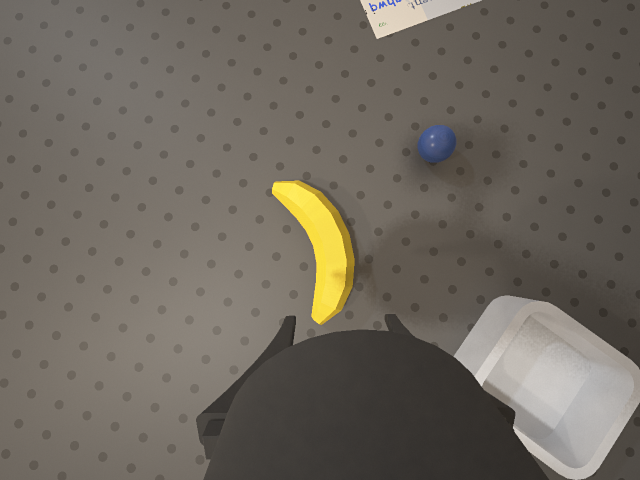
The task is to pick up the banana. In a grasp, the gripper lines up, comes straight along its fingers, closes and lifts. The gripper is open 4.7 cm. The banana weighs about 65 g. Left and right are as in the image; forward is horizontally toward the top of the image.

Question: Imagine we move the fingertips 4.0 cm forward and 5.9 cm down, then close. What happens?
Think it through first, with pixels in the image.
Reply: Open fingertips: (302, 249) and (365, 248)
Their height above the table: 3.6 cm
Way in: clear.
Between the pads: nothing. They close 0.8 cm short of it.
Answer: The fingers miss it, and close on air.
